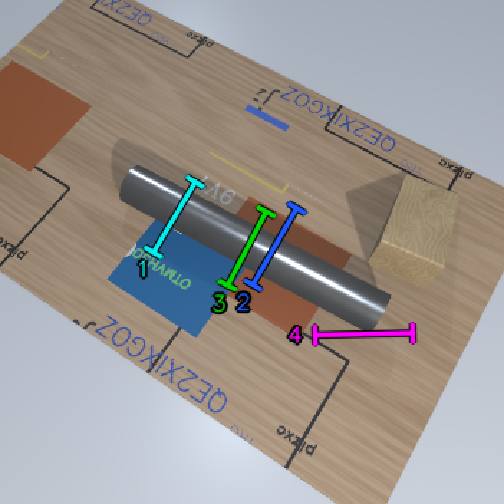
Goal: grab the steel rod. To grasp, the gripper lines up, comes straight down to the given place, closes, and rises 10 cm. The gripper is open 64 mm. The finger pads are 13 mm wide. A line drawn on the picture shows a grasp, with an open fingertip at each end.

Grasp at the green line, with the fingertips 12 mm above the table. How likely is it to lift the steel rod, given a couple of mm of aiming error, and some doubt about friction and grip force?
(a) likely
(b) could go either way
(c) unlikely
a
